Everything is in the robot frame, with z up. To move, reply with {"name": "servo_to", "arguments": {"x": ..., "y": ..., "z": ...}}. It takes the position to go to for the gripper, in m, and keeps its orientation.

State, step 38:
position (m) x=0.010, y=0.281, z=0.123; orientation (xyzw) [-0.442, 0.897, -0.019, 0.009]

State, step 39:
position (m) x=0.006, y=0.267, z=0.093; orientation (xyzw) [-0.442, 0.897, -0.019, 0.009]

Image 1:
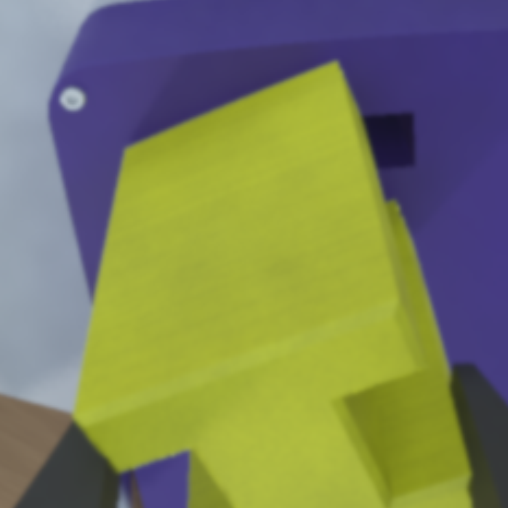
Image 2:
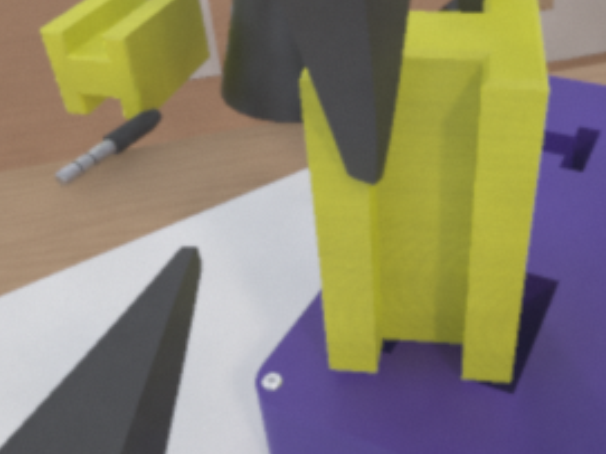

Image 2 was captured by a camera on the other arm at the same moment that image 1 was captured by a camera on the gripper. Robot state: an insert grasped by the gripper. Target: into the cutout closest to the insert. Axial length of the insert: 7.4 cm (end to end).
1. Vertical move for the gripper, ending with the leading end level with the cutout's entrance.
{"name": "servo_to", "arguments": {"x": 0.006, "y": 0.267, "z": 0.092}}
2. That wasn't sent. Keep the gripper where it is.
{"name": "servo_to", "arguments": {"x": 0.006, "y": 0.267, "z": 0.093}}
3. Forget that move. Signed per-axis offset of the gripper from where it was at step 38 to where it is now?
x=-0.004, y=-0.014, z=-0.030
